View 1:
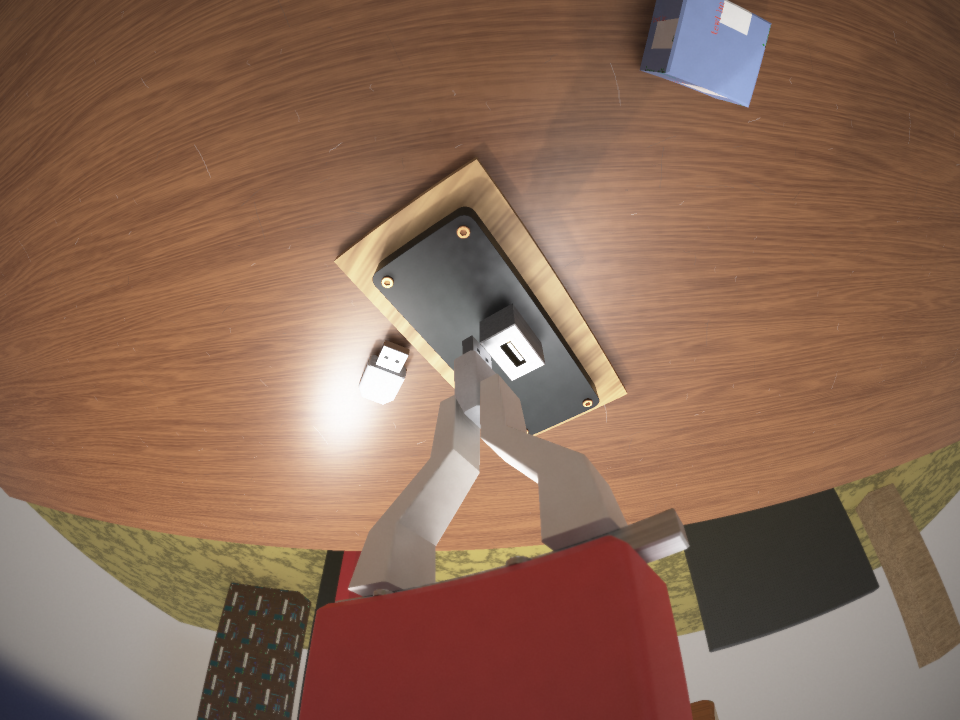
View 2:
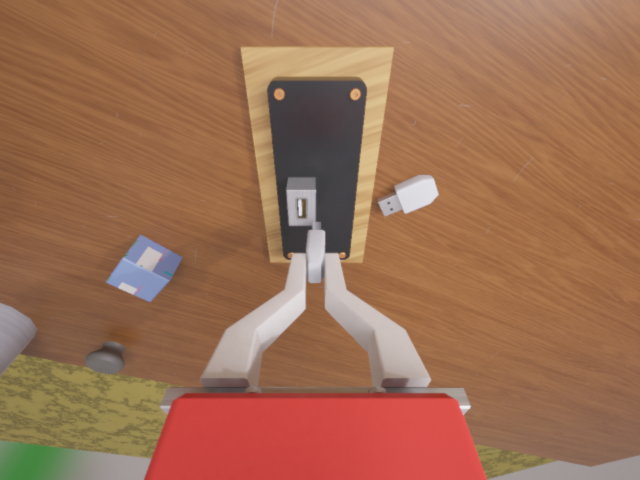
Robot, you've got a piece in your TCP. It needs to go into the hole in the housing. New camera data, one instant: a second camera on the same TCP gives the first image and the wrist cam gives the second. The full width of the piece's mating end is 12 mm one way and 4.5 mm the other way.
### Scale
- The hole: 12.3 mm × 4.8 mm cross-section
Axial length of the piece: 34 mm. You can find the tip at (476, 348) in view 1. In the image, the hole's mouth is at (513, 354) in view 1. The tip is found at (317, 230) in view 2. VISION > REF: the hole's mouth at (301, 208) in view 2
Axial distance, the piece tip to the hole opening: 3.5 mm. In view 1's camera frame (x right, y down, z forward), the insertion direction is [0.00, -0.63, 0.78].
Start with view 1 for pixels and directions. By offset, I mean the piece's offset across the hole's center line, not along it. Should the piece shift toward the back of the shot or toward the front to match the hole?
Toward the back

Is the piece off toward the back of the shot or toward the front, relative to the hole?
Toward the front

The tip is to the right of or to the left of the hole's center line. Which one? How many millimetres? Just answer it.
Left, 13.3 mm

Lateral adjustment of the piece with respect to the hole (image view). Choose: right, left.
Right

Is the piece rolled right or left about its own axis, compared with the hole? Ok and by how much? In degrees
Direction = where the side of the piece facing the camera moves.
0°

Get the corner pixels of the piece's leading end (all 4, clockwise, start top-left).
(461, 340), (472, 334), (490, 355), (480, 361)

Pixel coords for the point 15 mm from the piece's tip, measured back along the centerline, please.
(478, 376)

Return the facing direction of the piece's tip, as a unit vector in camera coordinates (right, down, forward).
[-0.06, -0.64, 0.76]

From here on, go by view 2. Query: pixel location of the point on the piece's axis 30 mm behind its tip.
(315, 267)

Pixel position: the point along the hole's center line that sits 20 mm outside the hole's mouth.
(300, 231)

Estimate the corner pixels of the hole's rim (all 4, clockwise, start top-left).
(296, 199), (305, 199), (306, 218), (297, 218)

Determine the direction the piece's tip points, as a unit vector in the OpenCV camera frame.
[0.04, -0.58, 0.81]

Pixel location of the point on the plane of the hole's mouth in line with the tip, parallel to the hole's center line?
(317, 227)

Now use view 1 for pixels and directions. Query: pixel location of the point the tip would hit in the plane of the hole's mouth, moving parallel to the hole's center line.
(476, 342)

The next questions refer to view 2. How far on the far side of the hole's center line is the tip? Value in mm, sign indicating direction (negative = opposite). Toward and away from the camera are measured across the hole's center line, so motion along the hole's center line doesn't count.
11.9

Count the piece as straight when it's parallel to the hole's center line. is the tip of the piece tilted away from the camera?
yes

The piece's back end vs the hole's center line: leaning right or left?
Left

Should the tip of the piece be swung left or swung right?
It should be swung left.
